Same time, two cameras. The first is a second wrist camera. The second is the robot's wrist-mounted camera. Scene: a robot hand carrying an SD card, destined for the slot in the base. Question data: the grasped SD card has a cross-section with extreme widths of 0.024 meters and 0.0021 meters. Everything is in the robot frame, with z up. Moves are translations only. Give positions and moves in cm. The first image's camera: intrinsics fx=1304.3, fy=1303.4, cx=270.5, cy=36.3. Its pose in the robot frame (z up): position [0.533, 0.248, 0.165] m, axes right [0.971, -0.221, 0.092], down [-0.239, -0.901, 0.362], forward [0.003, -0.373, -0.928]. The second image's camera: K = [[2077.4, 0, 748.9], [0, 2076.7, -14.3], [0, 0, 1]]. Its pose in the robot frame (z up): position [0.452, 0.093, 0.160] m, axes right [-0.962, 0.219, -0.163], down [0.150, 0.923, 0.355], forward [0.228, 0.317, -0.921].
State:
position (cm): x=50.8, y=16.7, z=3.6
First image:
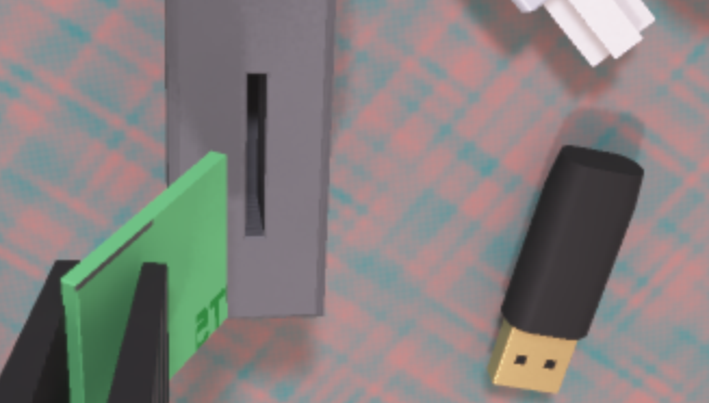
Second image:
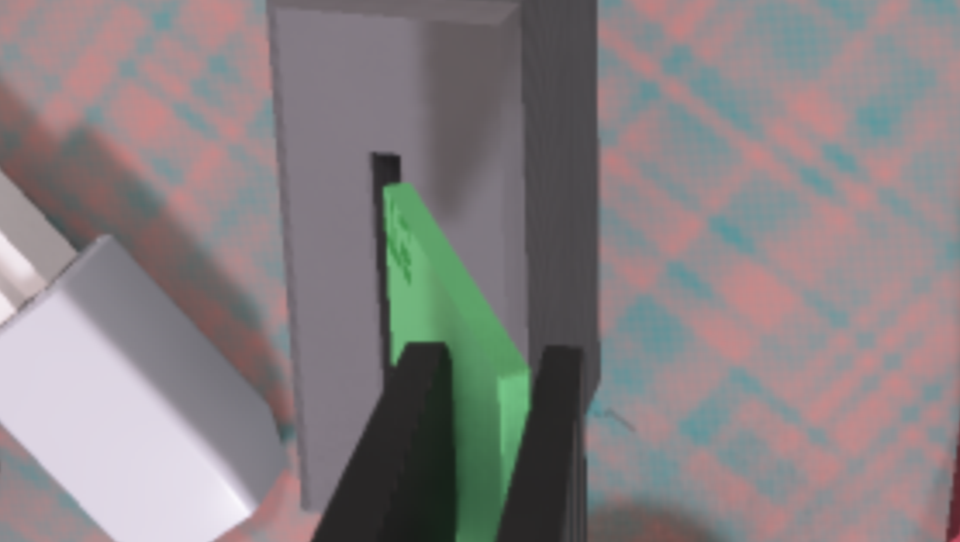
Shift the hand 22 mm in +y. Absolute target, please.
x=50.8, y=18.9, z=3.6

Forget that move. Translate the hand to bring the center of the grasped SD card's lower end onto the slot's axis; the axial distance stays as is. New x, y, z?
x=51.4, y=17.0, z=3.6
